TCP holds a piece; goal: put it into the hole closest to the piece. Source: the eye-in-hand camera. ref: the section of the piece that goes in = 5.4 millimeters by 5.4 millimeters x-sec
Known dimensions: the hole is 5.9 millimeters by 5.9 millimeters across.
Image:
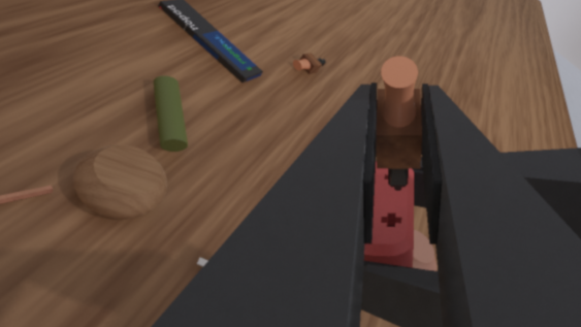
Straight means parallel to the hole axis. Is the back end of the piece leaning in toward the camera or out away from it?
toward
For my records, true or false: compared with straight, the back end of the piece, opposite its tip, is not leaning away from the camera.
True
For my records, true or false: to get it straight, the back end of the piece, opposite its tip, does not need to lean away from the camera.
False
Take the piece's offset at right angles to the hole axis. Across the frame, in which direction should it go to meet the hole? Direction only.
left
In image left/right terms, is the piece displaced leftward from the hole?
No
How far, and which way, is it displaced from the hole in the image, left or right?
2 mm right
